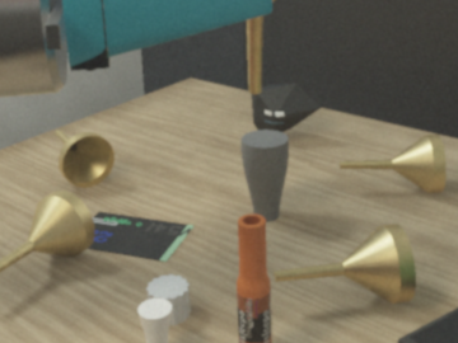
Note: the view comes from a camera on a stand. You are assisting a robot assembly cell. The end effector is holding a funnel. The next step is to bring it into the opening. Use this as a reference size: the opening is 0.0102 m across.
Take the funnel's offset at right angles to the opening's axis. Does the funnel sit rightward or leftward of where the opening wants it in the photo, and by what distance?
Rightward, 4 mm
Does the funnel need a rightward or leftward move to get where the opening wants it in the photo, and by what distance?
Leftward, 4 mm
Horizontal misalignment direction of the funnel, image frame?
right
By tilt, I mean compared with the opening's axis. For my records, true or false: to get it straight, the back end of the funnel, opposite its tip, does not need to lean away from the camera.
False
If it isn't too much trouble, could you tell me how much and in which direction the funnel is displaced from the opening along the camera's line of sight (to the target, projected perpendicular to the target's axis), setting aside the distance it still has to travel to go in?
12 mm away from the camera
